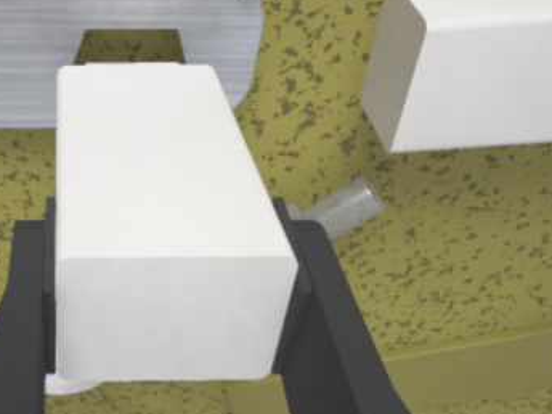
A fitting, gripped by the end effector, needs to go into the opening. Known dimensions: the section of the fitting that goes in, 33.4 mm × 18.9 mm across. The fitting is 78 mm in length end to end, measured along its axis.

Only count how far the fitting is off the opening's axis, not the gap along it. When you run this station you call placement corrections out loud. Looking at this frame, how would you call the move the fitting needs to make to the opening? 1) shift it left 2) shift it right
2
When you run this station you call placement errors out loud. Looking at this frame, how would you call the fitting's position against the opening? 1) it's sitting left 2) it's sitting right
1
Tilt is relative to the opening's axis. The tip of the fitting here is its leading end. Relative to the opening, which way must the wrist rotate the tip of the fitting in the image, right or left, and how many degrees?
Right, 2 degrees
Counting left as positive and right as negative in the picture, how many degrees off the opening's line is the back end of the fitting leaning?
-2°
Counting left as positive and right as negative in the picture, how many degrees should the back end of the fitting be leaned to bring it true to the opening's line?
2°
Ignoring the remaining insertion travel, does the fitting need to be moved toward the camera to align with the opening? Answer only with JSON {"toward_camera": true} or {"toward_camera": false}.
{"toward_camera": true}
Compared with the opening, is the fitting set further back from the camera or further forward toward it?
Further back
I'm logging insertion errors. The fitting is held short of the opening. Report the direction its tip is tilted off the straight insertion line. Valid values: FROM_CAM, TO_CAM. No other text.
FROM_CAM
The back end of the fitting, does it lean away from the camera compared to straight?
No
